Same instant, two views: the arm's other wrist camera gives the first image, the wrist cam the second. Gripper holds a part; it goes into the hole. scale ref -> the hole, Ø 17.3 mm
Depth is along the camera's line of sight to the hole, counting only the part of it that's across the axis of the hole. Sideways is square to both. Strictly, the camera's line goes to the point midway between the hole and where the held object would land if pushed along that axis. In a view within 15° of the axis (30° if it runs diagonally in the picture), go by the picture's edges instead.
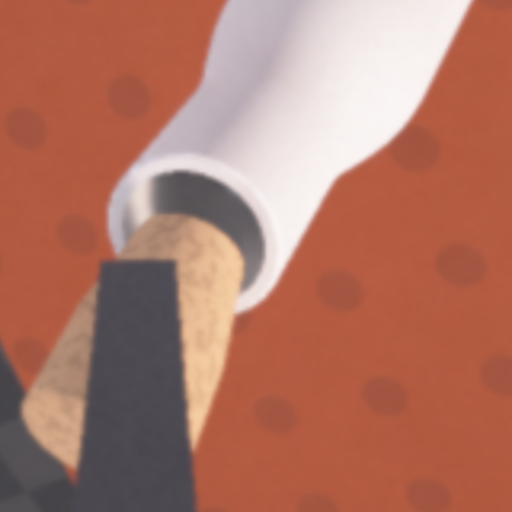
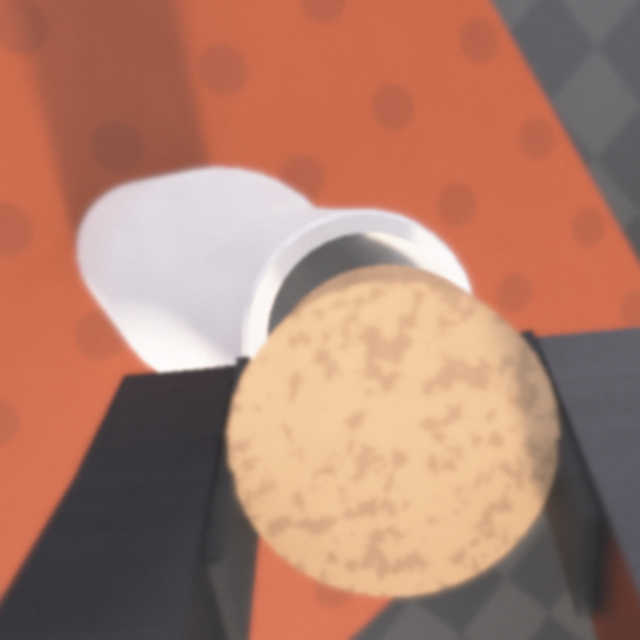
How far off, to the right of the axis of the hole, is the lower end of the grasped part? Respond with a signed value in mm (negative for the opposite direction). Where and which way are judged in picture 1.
0.6

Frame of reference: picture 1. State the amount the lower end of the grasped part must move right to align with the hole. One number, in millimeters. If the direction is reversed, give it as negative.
-0.6

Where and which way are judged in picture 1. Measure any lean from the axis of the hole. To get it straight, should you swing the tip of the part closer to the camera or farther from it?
farther

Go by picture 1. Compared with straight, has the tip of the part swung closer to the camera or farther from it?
closer

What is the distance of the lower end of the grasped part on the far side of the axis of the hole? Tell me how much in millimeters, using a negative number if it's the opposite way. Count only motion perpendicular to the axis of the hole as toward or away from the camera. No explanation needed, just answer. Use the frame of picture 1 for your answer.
-0.6

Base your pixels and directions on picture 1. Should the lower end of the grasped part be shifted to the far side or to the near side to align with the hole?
Far side
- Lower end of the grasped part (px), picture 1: [189, 252]
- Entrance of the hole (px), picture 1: [192, 238]
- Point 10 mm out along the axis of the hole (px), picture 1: [161, 282]
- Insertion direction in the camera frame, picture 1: [0.34, -0.42, 0.84]
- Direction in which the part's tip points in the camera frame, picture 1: [0.35, -0.70, 0.62]
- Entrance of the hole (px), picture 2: [368, 336]
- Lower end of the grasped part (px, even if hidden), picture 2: [387, 350]
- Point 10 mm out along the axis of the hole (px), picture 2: [414, 354]
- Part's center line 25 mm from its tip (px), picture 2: [396, 444]
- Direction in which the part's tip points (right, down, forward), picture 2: [-0.09, -0.23, 0.97]
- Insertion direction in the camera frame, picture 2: [-0.43, -0.17, 0.89]
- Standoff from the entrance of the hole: 3.4 mm
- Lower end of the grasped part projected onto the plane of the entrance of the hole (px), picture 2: [372, 345]
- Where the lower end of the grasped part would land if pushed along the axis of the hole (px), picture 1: [199, 237]
